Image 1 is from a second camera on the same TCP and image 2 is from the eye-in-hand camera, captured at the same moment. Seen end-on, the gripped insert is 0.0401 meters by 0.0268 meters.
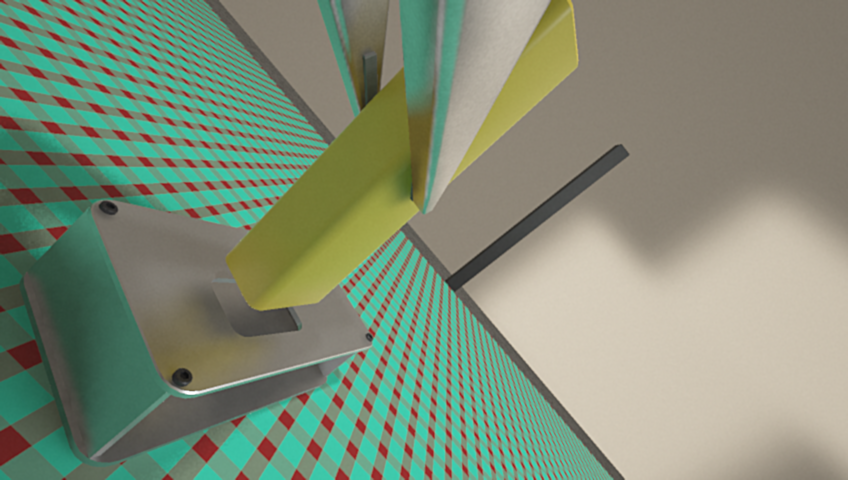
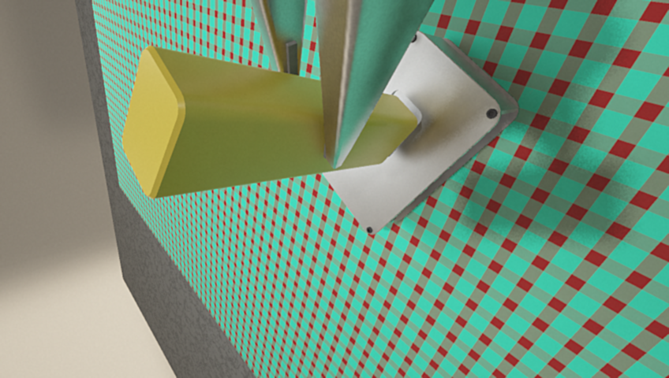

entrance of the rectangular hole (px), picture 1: (261, 306)
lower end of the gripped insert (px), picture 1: (275, 281)
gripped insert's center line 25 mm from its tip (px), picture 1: (313, 243)
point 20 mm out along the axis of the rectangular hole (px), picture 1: (295, 276)
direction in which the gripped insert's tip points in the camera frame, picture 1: [-0.72, 0.63, 0.28]
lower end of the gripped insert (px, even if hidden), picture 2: (386, 130)
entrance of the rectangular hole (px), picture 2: (391, 125)
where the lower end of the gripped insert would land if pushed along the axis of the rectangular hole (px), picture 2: (395, 129)
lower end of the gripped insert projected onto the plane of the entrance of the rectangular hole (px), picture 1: (256, 297)
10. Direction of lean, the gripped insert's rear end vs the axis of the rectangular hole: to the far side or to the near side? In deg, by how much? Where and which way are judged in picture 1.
7° to the near side
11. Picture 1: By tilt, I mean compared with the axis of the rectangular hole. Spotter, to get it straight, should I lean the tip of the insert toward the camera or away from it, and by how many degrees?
Toward the camera, 7°
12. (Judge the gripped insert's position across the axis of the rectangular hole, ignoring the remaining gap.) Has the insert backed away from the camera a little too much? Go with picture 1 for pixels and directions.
Yes
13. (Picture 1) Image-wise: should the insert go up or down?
Down
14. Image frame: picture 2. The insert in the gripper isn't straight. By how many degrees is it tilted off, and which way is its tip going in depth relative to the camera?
5°, tip away from the camera
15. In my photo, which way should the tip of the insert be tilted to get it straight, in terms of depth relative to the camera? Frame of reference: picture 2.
Toward the camera
